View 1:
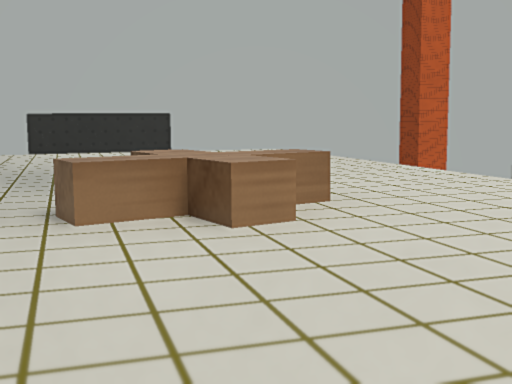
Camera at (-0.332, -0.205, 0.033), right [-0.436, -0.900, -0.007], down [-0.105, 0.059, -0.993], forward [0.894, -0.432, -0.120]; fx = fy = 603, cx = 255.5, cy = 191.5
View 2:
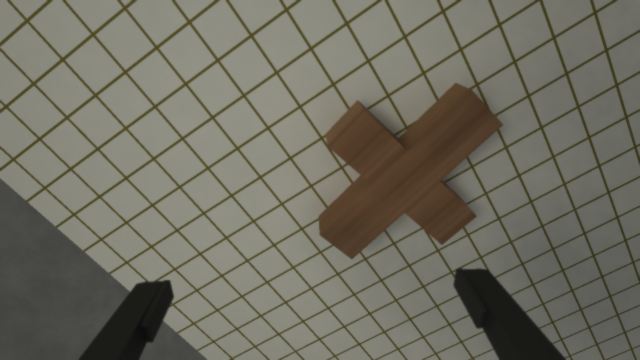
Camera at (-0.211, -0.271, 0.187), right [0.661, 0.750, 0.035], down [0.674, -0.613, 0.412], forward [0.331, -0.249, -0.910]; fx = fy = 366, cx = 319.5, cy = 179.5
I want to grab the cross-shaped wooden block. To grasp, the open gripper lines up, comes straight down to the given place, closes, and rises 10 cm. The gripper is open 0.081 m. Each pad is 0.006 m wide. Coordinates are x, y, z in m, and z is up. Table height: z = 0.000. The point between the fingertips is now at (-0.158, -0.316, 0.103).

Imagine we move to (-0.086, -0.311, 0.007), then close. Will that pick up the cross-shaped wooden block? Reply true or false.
false

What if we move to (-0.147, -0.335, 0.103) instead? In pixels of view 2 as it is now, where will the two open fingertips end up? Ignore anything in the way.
(160, 339) and (421, 328)

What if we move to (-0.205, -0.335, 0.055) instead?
(81, 154) and (298, 148)

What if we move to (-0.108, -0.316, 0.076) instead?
(294, 313) and (496, 305)

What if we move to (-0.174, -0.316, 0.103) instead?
(123, 254) and (422, 243)
